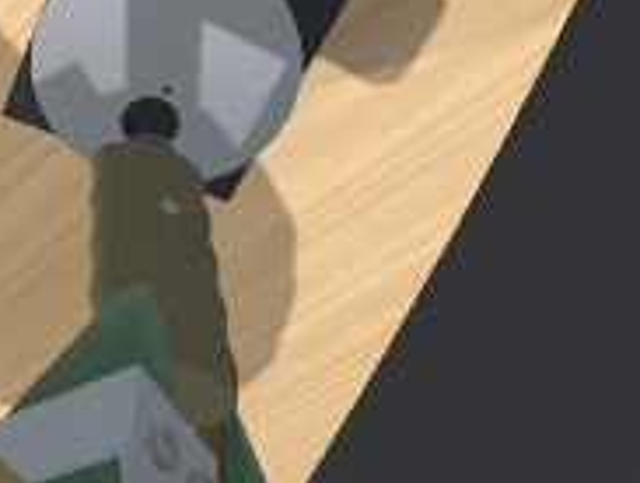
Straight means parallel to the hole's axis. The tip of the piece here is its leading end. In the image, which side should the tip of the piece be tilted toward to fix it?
Right
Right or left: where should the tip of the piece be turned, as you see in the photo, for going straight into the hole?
right
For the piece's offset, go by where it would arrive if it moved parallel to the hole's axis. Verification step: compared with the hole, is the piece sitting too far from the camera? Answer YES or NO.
NO
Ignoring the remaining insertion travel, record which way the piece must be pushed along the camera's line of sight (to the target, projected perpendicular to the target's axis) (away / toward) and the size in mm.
Away, 5 mm
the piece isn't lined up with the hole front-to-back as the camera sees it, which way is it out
forward, toward the camera
